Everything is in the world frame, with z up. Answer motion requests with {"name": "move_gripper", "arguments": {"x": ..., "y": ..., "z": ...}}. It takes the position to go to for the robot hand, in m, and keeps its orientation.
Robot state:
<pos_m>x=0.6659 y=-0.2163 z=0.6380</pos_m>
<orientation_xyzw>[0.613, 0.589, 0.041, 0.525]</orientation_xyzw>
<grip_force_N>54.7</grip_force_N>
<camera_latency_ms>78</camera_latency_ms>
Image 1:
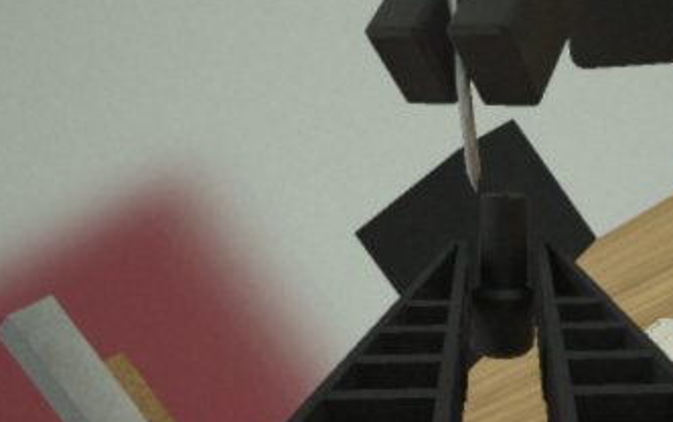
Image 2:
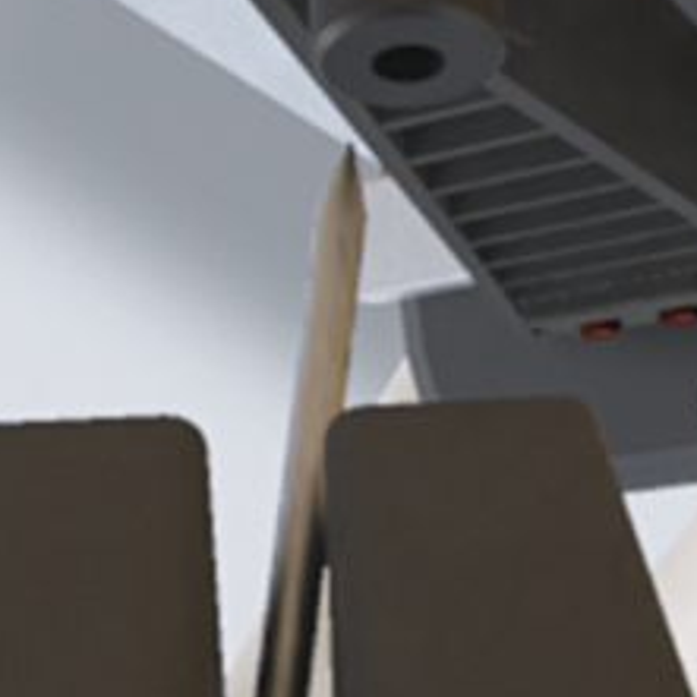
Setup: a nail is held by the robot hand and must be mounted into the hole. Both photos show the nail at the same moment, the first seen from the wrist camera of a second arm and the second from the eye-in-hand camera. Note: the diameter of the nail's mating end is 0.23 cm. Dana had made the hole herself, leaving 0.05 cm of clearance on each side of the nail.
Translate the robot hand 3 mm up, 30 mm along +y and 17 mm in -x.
{"name": "move_gripper", "arguments": {"x": 0.6489, "y": -0.1863, "z": 0.6410}}
